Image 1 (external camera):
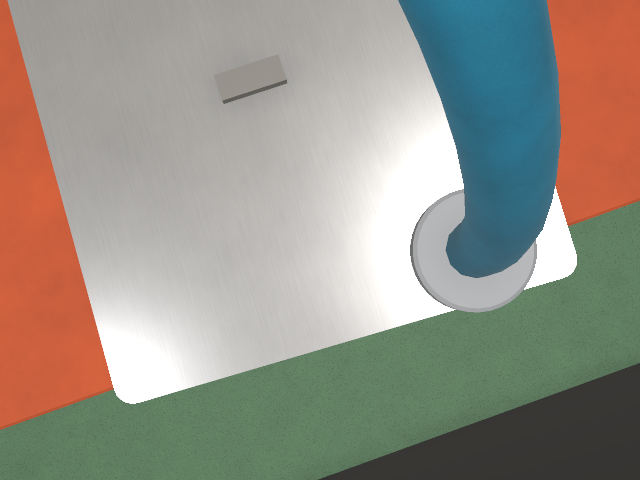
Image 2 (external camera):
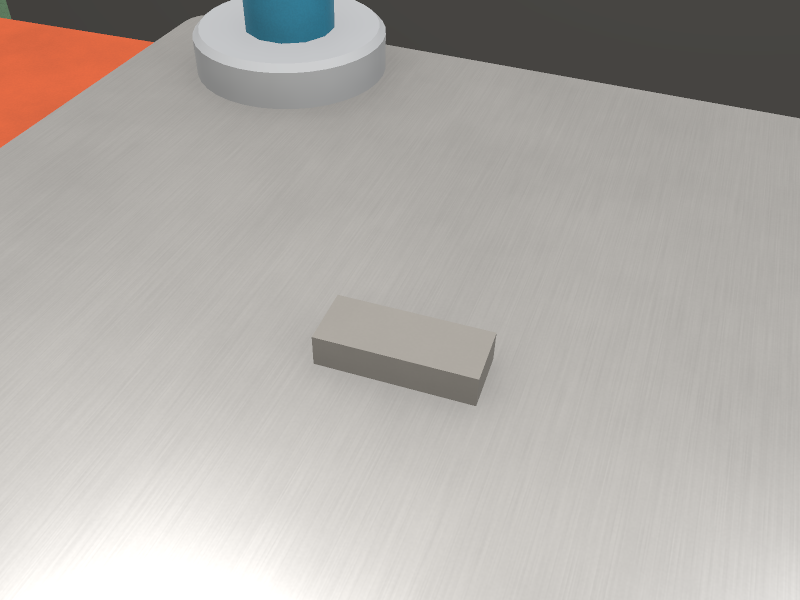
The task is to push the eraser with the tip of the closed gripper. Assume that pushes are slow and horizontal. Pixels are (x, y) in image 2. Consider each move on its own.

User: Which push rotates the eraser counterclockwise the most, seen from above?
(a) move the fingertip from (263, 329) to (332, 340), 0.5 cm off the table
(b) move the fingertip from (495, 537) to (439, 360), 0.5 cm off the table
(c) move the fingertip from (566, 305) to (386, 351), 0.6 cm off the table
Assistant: (b)

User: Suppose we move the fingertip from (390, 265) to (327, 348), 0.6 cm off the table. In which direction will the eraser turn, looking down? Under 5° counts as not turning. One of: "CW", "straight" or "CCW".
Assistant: CCW

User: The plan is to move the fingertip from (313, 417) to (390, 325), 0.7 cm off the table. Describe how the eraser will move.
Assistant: It slides, and turns clockwise by about 35° (seen from above).

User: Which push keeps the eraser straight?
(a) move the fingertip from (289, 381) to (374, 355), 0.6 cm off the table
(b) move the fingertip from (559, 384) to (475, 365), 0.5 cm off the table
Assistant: (b)

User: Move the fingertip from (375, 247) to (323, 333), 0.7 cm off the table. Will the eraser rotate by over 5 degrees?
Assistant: Yes

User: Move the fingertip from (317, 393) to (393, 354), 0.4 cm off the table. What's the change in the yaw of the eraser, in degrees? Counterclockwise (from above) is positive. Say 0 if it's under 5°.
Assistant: -21
